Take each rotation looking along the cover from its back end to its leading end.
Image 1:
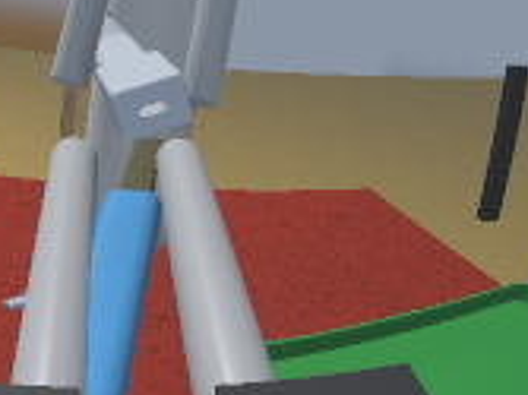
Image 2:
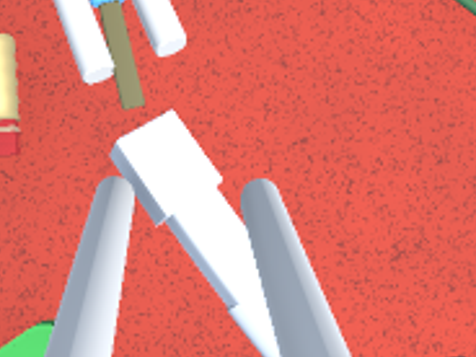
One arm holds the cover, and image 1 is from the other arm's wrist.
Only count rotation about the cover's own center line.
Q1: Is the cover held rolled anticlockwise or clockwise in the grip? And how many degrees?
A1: clockwise, 15.9 degrees

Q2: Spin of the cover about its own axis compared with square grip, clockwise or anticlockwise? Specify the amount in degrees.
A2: clockwise, 15.9 degrees
